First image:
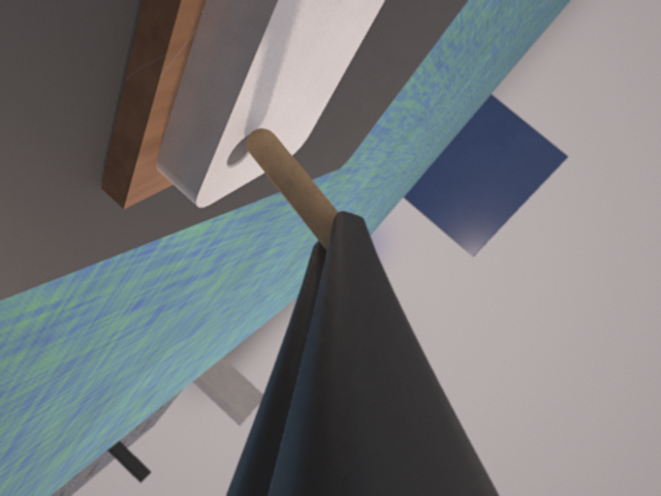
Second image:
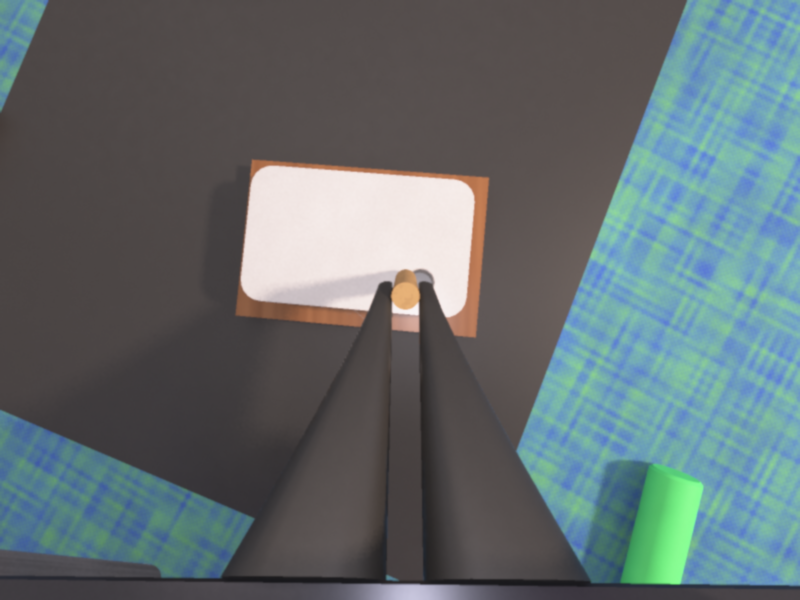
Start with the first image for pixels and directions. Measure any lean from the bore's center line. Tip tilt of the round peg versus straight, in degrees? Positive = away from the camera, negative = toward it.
+8°
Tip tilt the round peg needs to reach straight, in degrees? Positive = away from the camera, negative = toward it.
-8°
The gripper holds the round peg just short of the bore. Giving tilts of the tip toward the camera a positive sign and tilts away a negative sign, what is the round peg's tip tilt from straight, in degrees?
-8°
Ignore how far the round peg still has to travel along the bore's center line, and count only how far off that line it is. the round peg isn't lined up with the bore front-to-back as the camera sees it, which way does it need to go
back, away from the camera
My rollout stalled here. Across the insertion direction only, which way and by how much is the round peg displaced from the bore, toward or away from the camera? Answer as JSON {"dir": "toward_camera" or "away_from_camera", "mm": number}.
{"dir": "toward_camera", "mm": 2.2}
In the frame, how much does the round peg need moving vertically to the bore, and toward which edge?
4.2 mm, toward the bottom edge
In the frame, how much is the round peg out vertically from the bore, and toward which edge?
4.2 mm, toward the top edge
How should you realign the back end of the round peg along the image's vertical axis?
Tilt it up
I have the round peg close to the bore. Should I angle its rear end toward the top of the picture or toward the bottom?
Top
